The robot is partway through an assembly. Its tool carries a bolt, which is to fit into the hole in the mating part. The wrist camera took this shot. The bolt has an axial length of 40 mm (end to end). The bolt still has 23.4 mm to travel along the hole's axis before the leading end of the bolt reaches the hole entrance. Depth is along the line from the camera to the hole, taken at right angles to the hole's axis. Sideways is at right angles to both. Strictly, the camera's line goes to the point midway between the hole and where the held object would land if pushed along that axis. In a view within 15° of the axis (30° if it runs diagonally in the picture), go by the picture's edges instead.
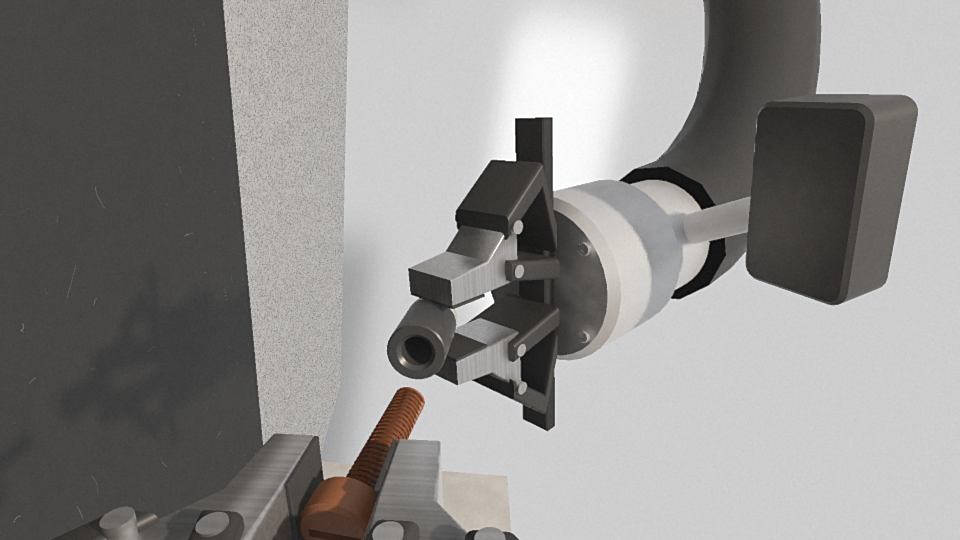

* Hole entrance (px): (415, 352)
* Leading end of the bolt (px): (410, 399)
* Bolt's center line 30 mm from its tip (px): (357, 495)
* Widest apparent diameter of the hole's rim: 31 px
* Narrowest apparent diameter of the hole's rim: 28 px
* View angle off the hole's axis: 26 deg
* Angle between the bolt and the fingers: 11 deg
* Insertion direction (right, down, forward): [0.07, -0.26, 0.96]
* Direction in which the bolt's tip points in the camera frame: [0.22, -0.43, 0.87]
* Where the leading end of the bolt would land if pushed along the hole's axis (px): (427, 359)

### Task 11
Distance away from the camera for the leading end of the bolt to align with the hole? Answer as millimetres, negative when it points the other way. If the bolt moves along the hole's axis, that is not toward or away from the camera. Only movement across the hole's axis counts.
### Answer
-0.6

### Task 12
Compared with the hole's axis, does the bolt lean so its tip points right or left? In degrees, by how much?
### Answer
Right, 3 deg

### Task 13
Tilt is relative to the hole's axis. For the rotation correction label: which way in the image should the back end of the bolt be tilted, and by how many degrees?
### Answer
Right, 3°

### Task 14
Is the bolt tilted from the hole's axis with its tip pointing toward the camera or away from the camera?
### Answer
Toward

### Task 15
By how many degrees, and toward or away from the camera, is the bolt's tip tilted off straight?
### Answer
14 degrees, toward the camera.
